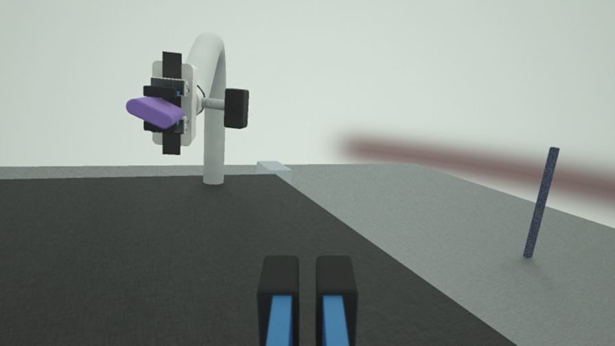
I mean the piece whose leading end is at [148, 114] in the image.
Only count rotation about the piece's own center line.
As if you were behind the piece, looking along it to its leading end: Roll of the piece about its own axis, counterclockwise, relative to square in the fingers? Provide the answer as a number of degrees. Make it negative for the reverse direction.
23.6
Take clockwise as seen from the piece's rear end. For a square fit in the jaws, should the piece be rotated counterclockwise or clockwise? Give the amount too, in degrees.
23.6° clockwise
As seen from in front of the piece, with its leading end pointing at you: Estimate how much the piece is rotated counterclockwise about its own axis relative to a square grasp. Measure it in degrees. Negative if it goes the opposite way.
-23.6
